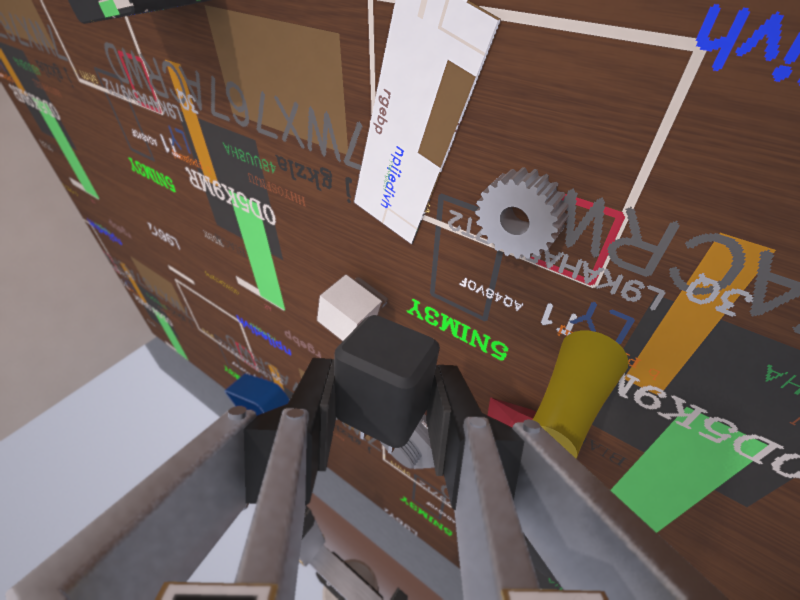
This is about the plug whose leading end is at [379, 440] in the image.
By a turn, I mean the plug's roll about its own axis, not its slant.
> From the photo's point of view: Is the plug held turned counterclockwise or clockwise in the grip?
clockwise
